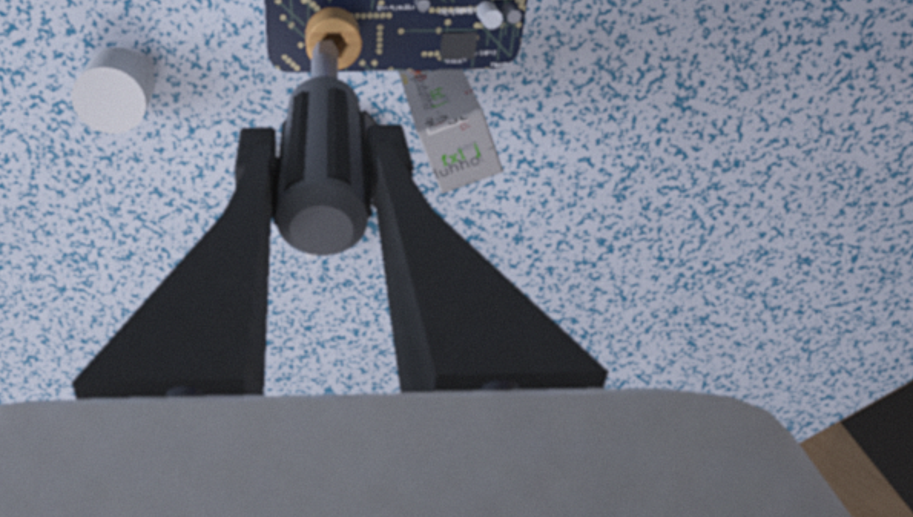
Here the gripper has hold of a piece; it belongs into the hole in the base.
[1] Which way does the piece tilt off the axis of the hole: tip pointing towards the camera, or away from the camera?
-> Towards
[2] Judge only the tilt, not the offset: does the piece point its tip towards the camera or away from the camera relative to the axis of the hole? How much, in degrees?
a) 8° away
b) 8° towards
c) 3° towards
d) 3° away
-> c
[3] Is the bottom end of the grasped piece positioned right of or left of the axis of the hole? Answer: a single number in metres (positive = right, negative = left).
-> -0.0027
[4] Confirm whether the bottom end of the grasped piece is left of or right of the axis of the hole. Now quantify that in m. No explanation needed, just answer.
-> Left, 0.0027 m
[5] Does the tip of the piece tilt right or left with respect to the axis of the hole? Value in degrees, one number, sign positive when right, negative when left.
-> 3
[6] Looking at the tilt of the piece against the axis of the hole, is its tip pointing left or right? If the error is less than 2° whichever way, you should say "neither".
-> Right
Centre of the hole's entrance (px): (333, 45)
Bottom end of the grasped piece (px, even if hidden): (325, 50)
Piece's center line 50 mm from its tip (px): (323, 139)
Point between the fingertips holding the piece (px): (321, 147)
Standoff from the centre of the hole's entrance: 0.0004 m
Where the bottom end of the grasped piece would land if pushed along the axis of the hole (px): (325, 49)
